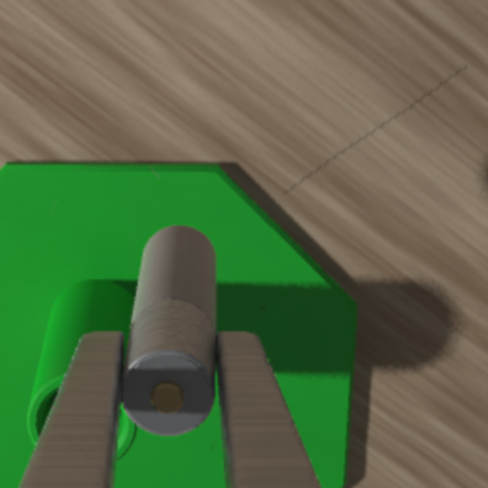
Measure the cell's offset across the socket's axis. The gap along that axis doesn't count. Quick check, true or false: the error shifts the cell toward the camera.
True
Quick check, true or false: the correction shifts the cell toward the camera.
False
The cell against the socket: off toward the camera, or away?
toward the camera
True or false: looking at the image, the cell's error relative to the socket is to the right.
True
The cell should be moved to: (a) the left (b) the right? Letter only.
a
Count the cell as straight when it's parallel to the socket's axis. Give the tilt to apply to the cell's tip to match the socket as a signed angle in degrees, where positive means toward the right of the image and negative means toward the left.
-2°
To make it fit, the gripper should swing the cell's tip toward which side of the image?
Left
